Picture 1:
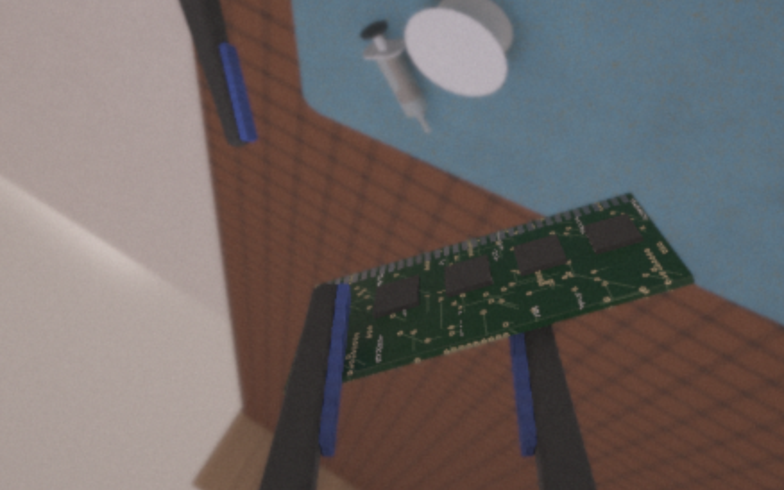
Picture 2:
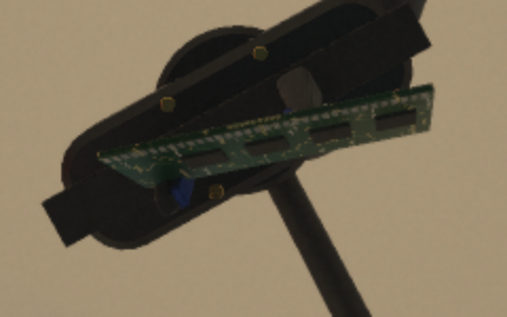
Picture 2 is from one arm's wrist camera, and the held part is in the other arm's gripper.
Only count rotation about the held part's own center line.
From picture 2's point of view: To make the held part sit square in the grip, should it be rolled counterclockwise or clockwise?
Counterclockwise
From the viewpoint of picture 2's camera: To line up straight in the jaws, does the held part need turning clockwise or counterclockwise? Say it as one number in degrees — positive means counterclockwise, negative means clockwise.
18
